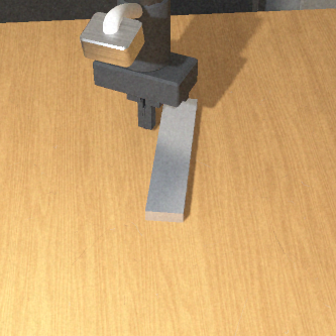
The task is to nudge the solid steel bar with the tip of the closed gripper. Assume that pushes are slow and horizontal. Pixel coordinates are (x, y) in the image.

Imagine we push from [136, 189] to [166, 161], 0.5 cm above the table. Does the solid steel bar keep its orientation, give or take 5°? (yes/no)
no
